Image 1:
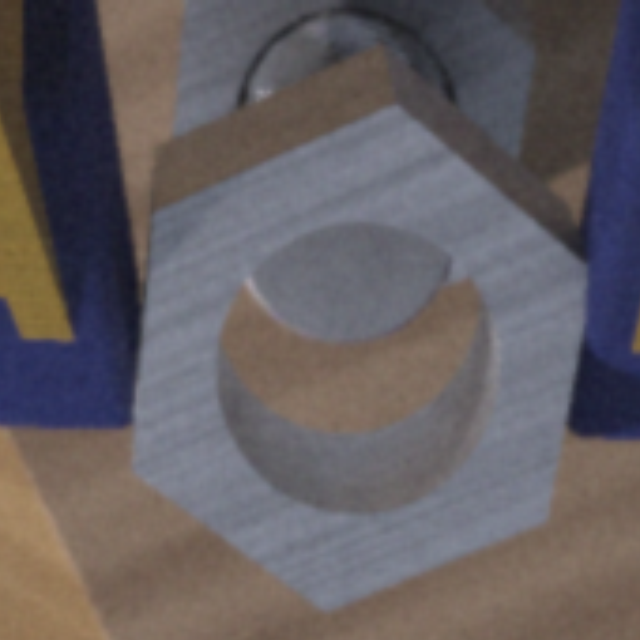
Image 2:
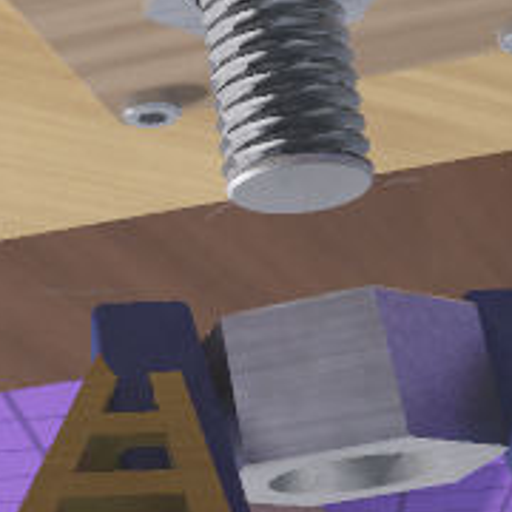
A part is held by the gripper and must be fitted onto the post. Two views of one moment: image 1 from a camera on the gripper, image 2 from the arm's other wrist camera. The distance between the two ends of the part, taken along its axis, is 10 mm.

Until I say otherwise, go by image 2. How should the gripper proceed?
Swing the part's back end 3° left, pivoting on its leading end. Then slide it straight on.
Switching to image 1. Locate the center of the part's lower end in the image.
(347, 298)
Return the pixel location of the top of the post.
(344, 229)
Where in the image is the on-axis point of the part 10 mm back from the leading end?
(358, 372)
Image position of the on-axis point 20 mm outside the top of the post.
(341, 364)
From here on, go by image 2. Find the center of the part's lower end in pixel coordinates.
(325, 330)
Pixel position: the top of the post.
(300, 189)
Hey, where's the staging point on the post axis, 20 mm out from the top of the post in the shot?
(343, 457)
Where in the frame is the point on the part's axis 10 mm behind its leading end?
(355, 471)
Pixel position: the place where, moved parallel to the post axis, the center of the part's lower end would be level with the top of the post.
(303, 189)
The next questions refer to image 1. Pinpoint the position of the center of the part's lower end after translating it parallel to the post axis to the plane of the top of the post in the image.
(348, 228)
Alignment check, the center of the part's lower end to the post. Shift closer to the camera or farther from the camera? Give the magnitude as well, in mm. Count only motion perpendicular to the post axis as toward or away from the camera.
0 mm
